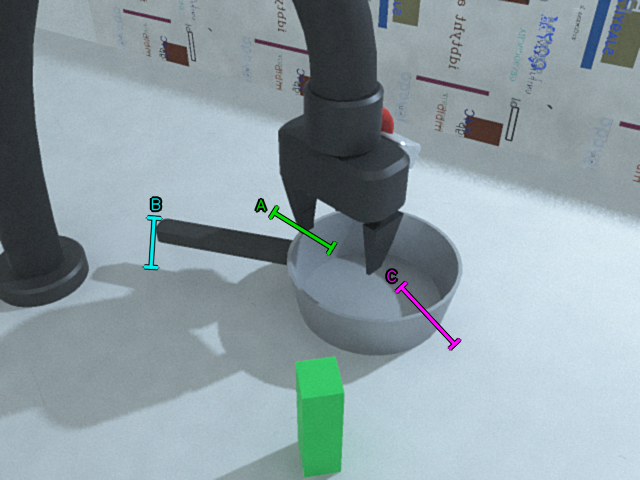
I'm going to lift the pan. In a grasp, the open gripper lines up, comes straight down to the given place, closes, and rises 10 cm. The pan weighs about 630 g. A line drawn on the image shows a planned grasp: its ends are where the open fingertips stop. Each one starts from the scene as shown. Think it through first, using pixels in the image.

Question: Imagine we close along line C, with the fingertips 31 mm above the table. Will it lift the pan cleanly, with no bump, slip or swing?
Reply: Open fingertips: (401, 287) and (454, 344)
Way in: clear.
The fingers overlap it by 22 mm from their tips.
Width at the pads: 12 mm
Once gripped, the pads press on it about 10° from head-on.
Weight: about 630 g
Center of mass: (362, 283), 84 mm horizontally from the middle of where it's gripped
That's more twist than the pads can resist.
Answer: No

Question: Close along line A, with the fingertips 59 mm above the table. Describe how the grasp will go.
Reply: Open fingertips: (273, 212) and (331, 248)
Way in: clear.
Between the pads: nothing. They close 6 mm short of it.
Answer: The fingers miss it, and close on air.
